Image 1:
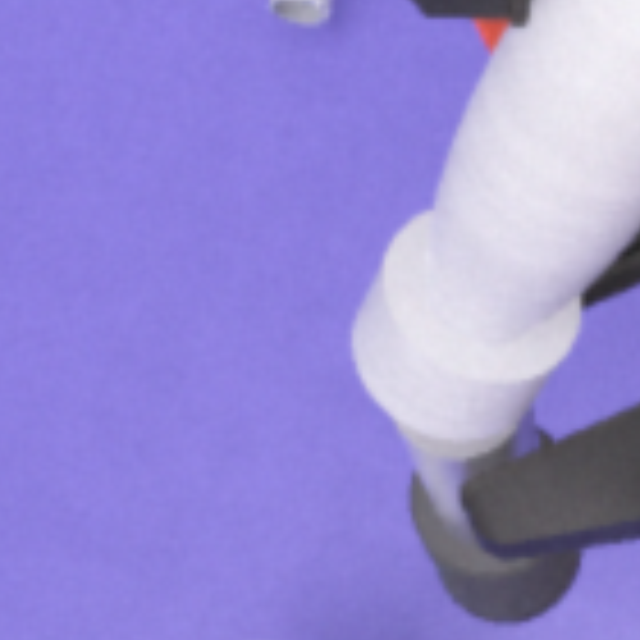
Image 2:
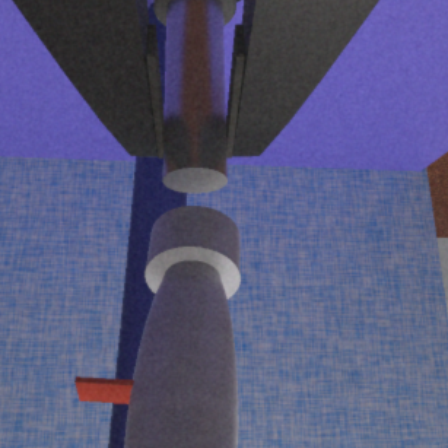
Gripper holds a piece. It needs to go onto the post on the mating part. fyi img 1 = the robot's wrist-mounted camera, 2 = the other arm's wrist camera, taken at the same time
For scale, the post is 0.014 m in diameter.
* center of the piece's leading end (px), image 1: (447, 352)
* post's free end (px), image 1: (458, 389)
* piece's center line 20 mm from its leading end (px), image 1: (515, 235)
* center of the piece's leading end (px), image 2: (195, 236)
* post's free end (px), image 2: (195, 181)
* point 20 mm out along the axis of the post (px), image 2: (195, 272)
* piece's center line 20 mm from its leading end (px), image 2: (189, 318)
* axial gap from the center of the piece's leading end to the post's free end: 12.5 mm
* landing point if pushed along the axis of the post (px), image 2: (195, 181)
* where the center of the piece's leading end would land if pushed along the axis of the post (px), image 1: (459, 389)

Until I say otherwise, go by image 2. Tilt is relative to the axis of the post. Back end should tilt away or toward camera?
away

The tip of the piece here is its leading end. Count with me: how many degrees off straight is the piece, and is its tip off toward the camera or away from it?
25 degrees, away from the camera.

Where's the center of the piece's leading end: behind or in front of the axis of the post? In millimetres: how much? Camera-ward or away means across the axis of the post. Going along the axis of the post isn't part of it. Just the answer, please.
0.1 mm in front

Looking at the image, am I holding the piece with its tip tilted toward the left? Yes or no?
No

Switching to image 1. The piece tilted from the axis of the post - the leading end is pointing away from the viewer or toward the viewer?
toward
